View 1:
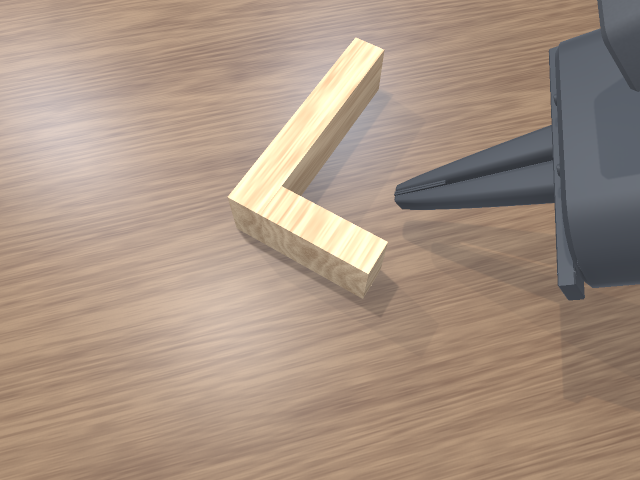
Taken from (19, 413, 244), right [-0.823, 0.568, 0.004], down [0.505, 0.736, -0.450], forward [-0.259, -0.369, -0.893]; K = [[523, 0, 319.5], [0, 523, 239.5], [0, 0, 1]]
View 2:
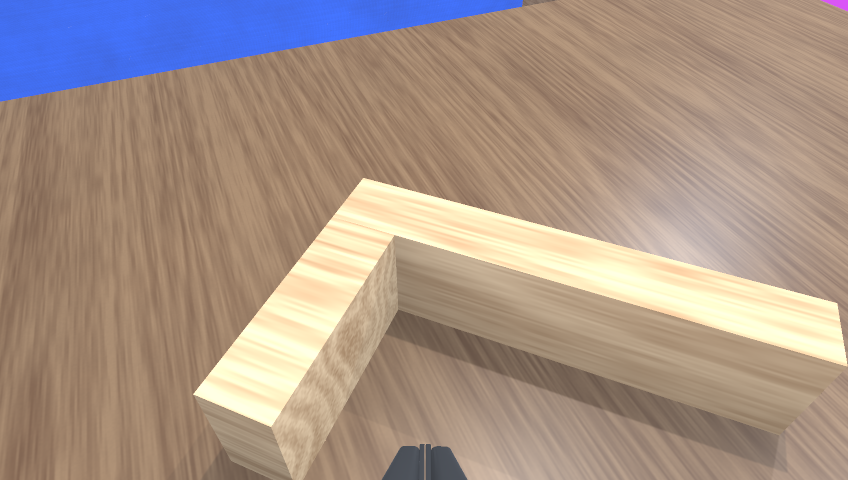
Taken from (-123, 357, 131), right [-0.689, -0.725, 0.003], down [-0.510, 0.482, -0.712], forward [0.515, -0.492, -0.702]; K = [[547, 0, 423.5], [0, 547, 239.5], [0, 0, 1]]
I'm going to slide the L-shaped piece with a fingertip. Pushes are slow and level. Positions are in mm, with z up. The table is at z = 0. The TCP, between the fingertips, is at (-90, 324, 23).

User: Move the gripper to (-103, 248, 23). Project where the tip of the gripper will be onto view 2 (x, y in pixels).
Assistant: (673, 296)

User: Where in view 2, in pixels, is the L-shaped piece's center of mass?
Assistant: (483, 310)

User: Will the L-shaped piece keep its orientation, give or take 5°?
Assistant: No

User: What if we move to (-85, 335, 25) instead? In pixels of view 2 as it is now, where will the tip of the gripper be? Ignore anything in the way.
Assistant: (367, 478)

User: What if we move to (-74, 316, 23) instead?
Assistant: (402, 385)

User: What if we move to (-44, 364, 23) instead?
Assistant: (133, 434)
